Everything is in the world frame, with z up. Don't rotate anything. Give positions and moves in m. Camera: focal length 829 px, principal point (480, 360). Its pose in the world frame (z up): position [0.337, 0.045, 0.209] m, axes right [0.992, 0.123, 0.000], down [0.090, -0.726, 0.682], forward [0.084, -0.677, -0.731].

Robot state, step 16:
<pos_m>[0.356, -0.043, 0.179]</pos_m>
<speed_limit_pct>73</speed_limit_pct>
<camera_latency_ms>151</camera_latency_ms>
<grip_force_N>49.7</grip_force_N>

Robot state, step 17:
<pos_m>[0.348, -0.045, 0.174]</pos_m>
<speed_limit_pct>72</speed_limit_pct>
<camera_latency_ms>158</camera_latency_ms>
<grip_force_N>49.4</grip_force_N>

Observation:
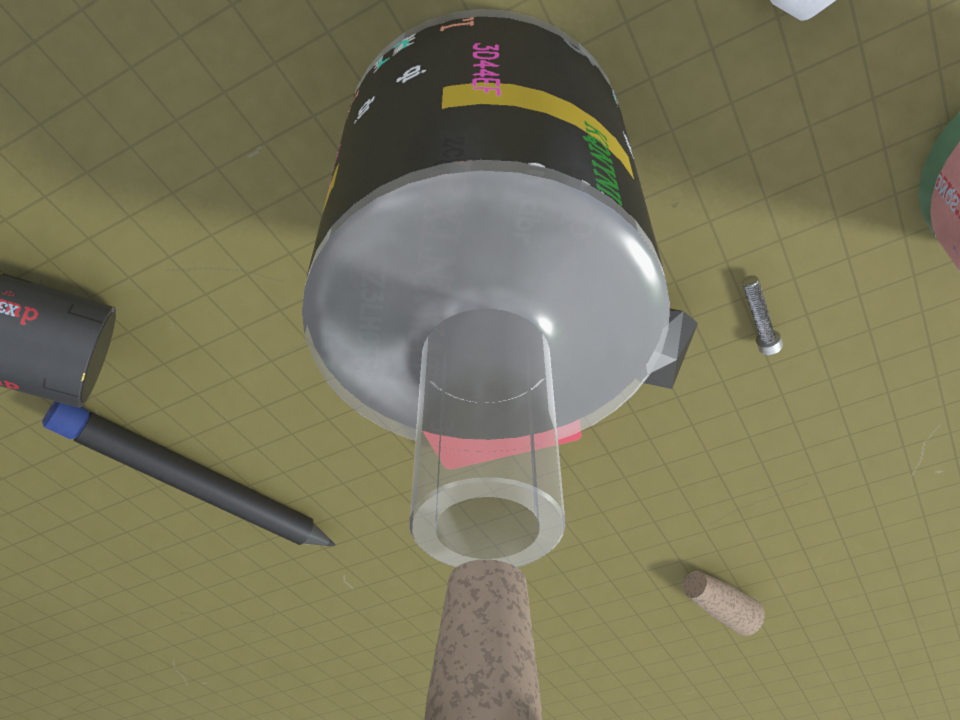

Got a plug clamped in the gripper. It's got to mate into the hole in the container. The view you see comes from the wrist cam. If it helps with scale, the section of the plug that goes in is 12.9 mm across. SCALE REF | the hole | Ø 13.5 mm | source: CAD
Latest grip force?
49.4 N
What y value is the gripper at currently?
-0.045 m
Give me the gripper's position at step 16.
[0.356, -0.043, 0.179]
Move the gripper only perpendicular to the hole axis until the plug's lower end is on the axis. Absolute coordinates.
[0.348, -0.042, 0.174]
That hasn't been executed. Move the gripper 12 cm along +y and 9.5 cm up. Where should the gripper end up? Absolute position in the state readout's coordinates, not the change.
[0.348, 0.075, 0.269]
